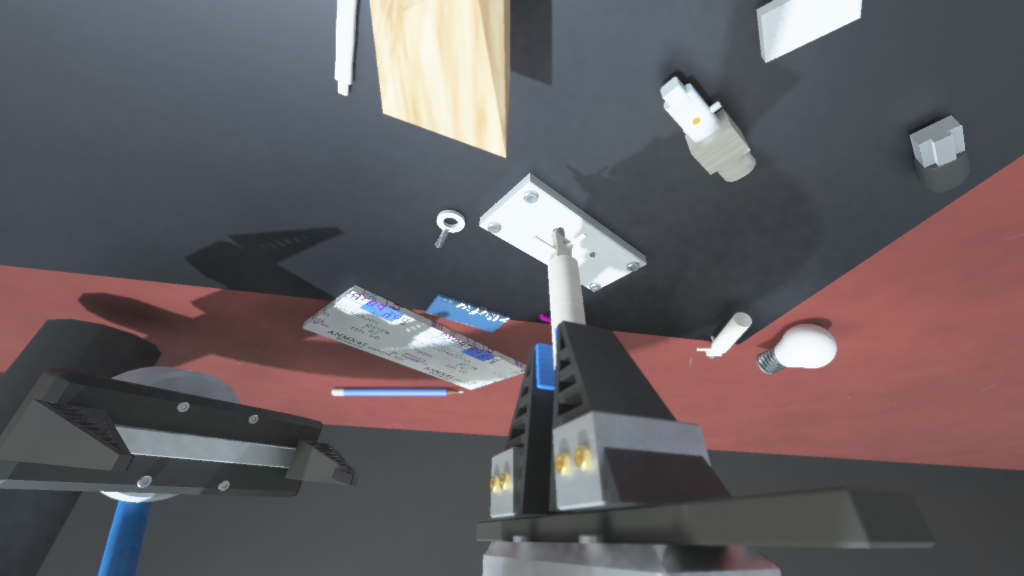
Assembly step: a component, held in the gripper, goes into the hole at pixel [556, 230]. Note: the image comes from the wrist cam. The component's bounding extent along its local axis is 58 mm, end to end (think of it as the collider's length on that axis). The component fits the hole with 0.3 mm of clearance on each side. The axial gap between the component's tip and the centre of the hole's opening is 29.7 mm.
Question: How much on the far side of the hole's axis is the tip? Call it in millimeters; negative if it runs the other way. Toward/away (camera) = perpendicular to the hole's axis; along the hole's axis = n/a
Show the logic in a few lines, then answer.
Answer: Tip at (559, 230), hole at (556, 230)
Gap along the axis ≈ 29.7 mm
Pushed straight in, it lands at (557, 179)
Its miss has a component of 50.5 px nearer to the camera
Scale that way ≈ 1.54 px/mm
Offset = 50.5 / 1.54 = 32.8 mm
Answer: -32.8

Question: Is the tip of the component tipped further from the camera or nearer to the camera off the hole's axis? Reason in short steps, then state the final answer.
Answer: If it were straight, the component would be seen about 48° from end-on
It's seen about 46° from end-on
Its back end leans 48 - 46 = 2° nearer to the camera, so its tip points further from the camera
Answer: Further
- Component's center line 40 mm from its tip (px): (567, 316)
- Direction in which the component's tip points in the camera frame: [0.01, -0.81, 0.59]
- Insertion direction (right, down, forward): [0.04, -0.83, 0.56]
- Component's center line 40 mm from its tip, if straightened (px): (563, 318)
